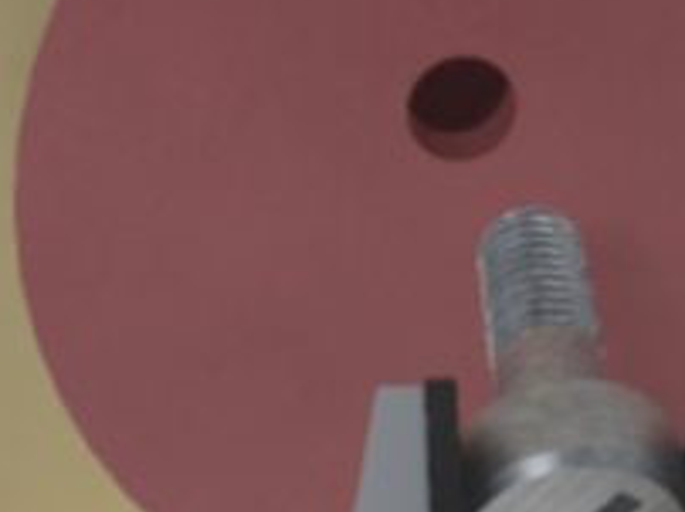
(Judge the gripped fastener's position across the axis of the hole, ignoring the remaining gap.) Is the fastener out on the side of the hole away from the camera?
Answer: Yes

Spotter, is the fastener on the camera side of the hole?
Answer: No

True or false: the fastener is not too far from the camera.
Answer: False

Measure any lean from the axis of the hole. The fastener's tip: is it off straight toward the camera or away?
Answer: Toward, by 6°.

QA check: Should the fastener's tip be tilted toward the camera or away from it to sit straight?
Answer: The tip should be tilted 6° away from the camera.

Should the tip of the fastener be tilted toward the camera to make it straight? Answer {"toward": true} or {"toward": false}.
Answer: {"toward": false}

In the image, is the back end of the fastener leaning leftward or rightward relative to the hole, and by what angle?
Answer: Leftward, 4°

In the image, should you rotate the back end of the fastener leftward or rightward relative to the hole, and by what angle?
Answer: Rightward, 4°

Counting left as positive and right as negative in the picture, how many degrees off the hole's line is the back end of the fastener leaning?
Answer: 4°

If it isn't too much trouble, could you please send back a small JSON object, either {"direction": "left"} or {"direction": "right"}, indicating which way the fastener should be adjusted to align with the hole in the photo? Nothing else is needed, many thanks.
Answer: {"direction": "left"}

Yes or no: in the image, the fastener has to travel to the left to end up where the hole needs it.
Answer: Yes
